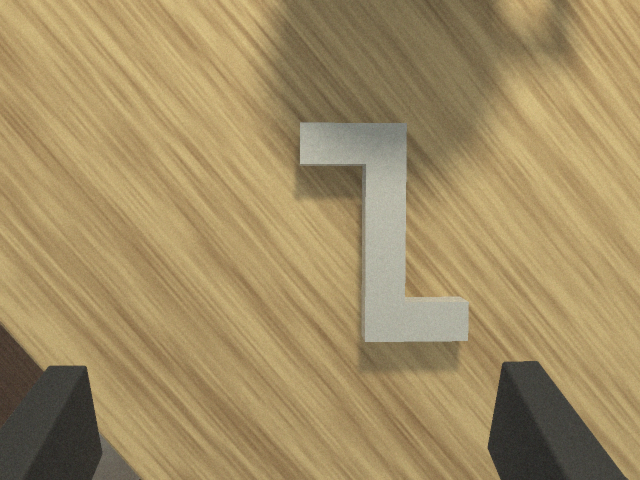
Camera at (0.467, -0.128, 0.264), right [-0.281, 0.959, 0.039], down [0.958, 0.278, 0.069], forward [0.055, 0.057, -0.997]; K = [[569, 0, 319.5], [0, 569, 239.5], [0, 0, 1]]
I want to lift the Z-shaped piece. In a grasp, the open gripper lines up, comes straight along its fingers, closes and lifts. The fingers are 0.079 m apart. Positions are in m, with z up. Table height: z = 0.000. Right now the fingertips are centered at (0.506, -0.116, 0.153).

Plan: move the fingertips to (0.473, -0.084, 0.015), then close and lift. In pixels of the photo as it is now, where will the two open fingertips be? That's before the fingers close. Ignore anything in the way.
(298, 242) and (477, 242)

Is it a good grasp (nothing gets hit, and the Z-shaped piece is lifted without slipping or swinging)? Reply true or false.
true

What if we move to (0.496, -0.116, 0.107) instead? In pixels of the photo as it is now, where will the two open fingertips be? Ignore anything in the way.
(164, 312) and (449, 311)
